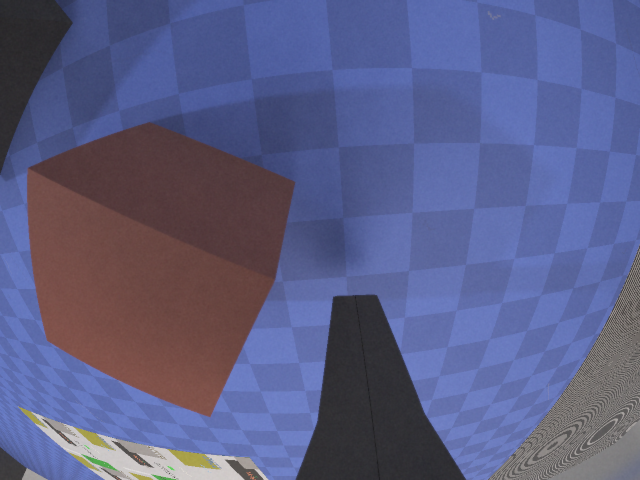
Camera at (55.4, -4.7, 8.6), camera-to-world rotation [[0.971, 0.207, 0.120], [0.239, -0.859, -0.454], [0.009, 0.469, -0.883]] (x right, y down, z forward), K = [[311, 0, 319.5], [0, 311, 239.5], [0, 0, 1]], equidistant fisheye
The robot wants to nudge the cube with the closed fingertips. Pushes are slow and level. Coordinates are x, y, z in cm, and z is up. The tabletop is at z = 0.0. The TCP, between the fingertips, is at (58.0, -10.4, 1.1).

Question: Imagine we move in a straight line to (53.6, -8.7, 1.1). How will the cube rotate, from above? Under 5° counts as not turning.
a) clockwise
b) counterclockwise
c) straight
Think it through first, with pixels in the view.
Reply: The push goes from (354, 302) to (219, 223).
In the view, it goes mostly left.
The center of mass is at (165, 258). Projected to the push's height, it's at (183, 235).
The push's line passes above the center of mass.
Pushing left, above the center of mass, turns it counterclockwise.
Answer: b
